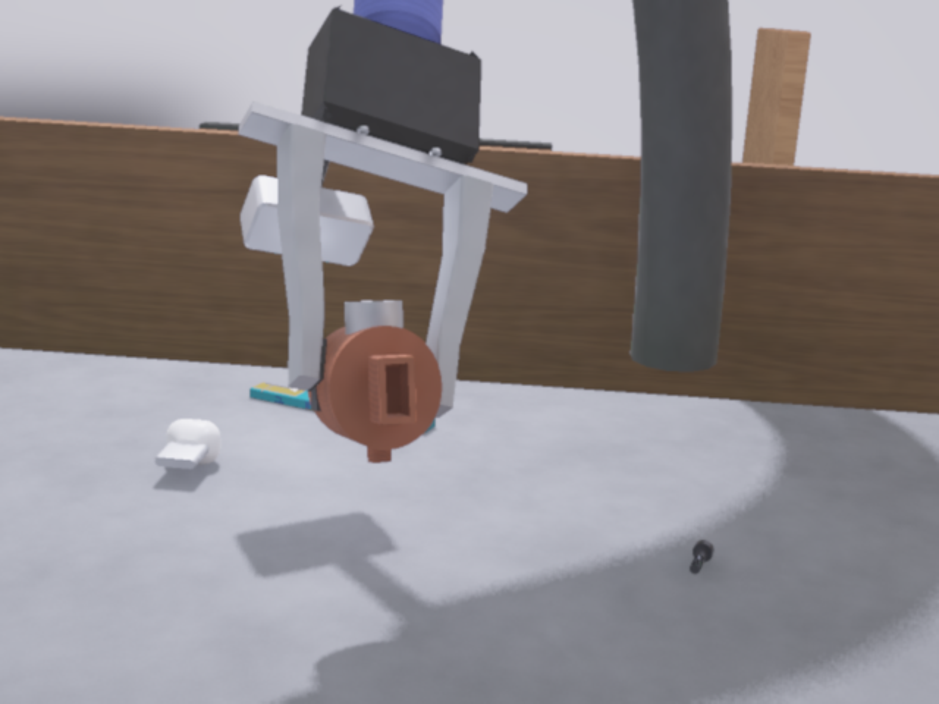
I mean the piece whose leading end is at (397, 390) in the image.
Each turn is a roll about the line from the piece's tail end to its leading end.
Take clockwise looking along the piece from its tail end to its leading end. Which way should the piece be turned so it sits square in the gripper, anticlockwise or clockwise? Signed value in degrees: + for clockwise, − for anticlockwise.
-14.9
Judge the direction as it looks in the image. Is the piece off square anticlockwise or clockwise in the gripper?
Anticlockwise
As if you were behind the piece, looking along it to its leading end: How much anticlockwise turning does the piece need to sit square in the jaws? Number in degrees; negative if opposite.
14.9
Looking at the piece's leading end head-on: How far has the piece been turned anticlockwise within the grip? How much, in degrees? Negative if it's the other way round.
14.9
